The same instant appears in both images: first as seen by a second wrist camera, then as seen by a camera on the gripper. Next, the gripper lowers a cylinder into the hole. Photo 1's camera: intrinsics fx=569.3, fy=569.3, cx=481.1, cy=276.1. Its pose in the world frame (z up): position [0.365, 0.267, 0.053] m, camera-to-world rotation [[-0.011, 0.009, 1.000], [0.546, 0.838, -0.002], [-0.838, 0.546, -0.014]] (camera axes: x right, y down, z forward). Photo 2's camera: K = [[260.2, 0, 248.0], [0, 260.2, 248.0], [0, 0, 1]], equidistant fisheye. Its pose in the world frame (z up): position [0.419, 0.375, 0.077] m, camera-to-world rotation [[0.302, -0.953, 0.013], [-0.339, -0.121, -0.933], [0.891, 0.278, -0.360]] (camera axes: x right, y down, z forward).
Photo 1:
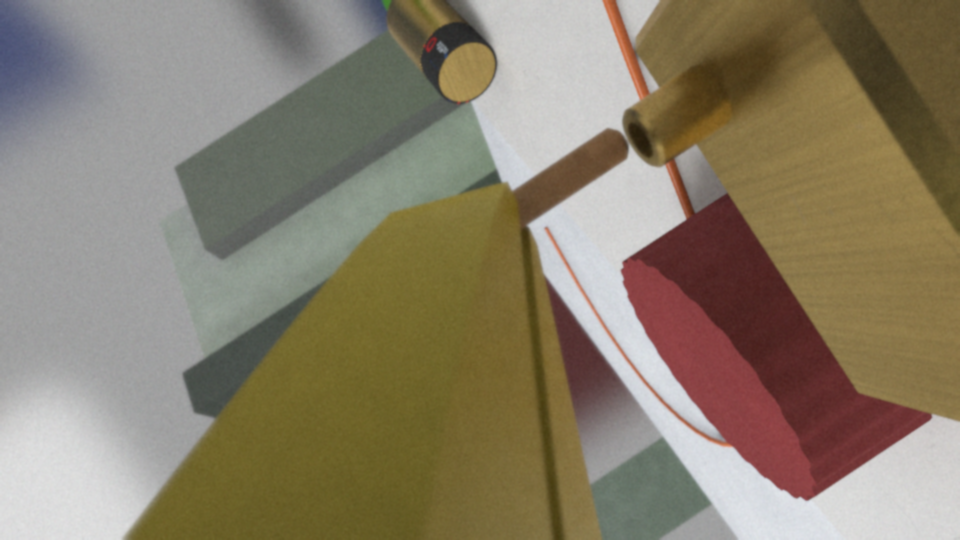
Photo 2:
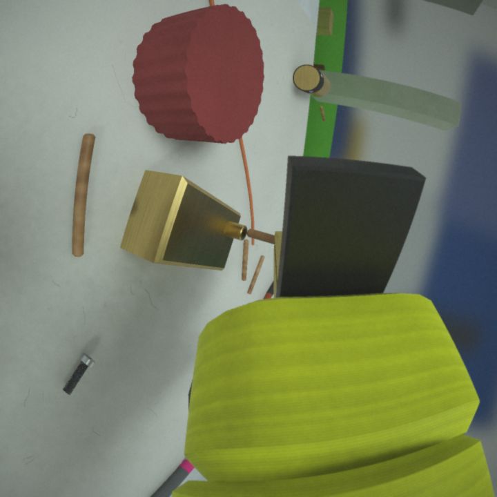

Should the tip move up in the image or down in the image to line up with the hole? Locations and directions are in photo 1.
Down

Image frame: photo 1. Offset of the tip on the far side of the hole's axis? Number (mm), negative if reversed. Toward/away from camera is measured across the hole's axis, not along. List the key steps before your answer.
Photo 1: tip at (621,140), hole at (640,140)
Photo 2: tip at (248,232), hole at (244,233)
Let g be the gap along the axis, d the offset away from photo 1's camera, and s the offset downward in photo 1
s ≈ -1.1 mm
In photo 1 it looks 1.6 mm out along the axis: 0.93 g + 0.35 d = 1.6
In photo 2 it looks -0.9 mm across the axis (down is positive): -0.99 d - 0.13 s = -0.9
Solving: g = 1.3 mm, d = 1.1 mm
So: 1.1

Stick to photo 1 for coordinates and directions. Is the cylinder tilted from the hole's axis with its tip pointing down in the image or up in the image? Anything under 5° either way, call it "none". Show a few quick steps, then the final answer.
Tip at (621,140)
10 mm back along its center line: (546,190)
If it were straight, that would be at (546,189)
The difference has a component of 0.8 px down in the image
At about 9.07 px/mm, that's 0.8 / 9.07 = 0.1 mm
Its tail end leans asin(0.1 / 10) = 1° that way, so its tip points up in the image
So: none
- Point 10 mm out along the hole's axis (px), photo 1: (563,190)
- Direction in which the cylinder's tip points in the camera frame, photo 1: [0.83, -0.55, 0.01]
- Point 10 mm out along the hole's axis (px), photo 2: (263,238)
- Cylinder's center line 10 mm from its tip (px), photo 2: (267,237)
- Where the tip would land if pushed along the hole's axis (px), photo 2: (245,231)
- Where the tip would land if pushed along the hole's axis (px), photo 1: (631,133)
